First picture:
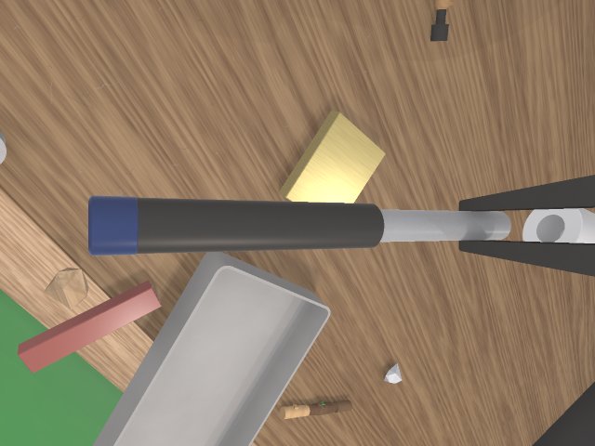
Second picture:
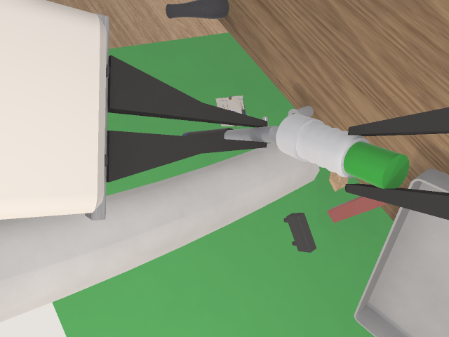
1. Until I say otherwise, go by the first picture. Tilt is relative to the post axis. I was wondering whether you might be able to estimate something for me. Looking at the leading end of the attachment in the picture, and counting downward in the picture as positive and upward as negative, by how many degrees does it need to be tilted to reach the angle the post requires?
+16.3°

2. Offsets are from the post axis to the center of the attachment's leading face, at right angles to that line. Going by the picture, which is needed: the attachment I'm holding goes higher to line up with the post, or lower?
higher

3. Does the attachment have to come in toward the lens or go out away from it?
out

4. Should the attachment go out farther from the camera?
Yes
